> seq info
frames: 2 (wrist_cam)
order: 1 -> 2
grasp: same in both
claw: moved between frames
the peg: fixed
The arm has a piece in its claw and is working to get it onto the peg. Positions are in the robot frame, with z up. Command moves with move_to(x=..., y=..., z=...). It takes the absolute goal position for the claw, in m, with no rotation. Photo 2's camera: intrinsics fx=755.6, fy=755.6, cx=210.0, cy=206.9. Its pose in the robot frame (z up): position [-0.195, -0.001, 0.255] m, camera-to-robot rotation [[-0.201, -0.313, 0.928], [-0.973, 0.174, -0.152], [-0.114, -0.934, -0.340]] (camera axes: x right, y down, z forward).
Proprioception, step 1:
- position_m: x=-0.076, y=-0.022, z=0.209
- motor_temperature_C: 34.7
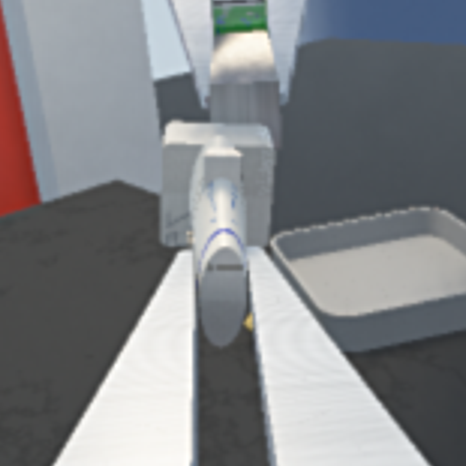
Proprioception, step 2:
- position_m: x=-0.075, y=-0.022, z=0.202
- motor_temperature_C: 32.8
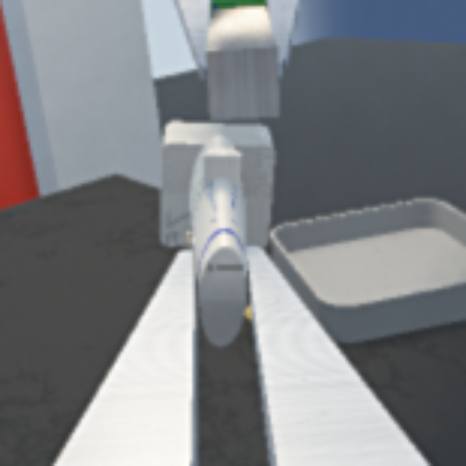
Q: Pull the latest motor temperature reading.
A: 32.8 C
